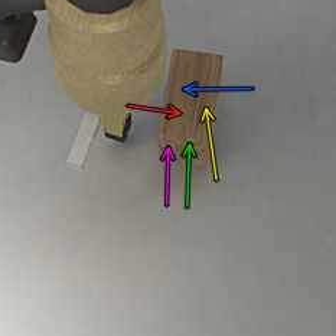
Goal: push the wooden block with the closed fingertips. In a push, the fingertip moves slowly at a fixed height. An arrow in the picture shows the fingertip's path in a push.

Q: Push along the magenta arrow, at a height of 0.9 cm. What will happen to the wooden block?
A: It slides, and turns clockwise by about 10° (seen from above).

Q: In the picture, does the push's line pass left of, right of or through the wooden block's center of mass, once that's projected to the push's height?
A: Left of it

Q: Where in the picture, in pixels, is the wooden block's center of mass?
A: (190, 107)

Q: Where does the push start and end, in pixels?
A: From (166, 205) to (168, 147)
